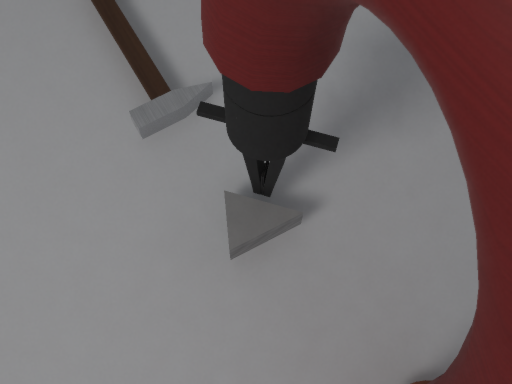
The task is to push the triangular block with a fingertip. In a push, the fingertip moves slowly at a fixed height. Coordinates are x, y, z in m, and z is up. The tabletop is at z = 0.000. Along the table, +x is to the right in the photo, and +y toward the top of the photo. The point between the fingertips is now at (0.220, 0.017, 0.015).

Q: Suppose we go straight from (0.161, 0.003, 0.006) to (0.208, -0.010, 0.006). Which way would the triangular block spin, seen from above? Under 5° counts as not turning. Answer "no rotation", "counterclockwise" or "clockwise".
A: clockwise
